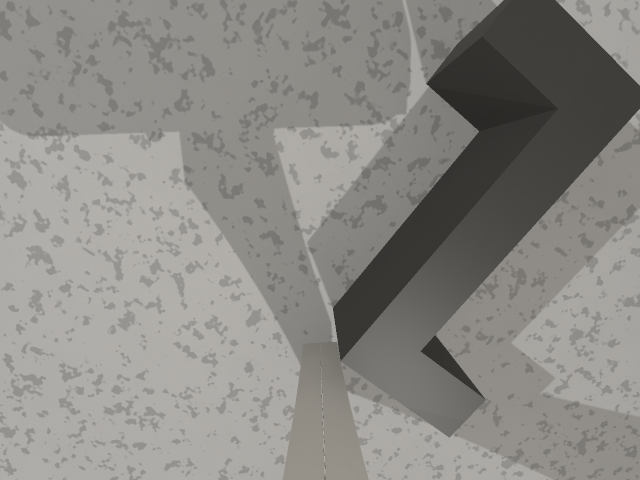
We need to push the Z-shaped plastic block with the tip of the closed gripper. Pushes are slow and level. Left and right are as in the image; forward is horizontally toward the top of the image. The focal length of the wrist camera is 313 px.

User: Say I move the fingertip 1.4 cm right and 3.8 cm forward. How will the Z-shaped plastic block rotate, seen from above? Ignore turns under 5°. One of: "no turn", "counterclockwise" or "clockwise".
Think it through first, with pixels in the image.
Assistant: The push goes from (320, 361) to (362, 261).
In the image, it goes mostly up.
The center of mass is at (453, 227). Projected to the push's height, it's at (436, 221).
The push's line passes left of the center of mass.
Pushing up, left of the center of mass, turns it clockwise.
Answer: clockwise
